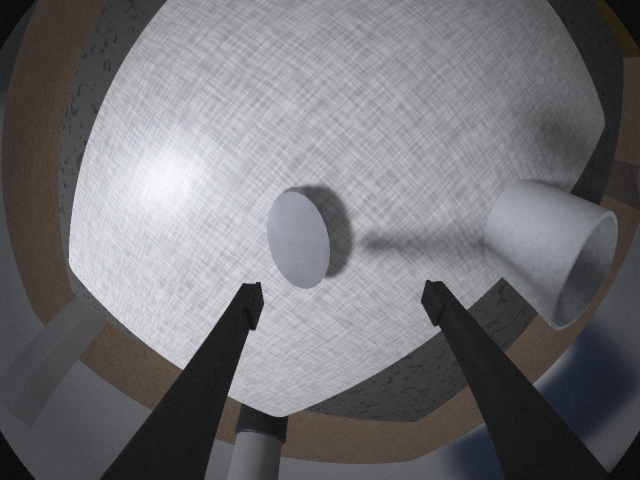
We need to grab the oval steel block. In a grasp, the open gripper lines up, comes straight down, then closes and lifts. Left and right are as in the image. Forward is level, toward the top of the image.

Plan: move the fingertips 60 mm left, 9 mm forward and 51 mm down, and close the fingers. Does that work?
No

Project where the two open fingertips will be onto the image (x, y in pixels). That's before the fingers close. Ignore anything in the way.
[198, 234] and [306, 234]

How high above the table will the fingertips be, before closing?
5 mm
